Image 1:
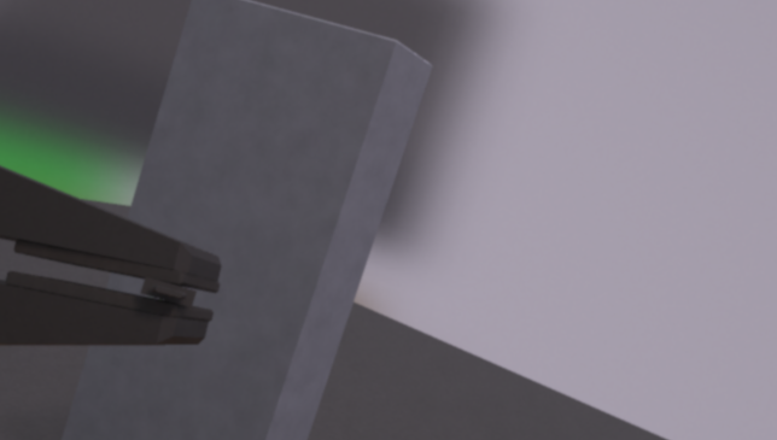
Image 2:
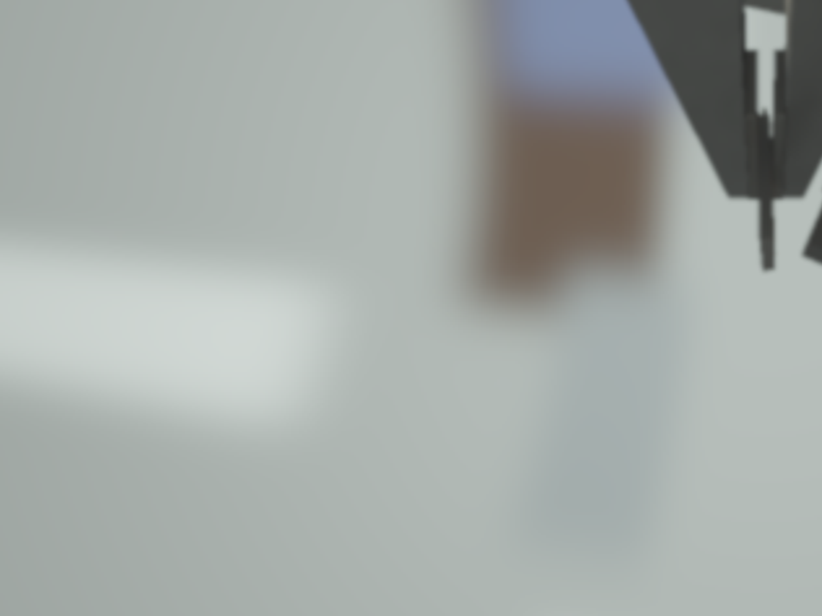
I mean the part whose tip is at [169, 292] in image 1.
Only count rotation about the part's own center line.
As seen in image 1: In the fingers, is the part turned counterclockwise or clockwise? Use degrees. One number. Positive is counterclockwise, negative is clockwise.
-4.3
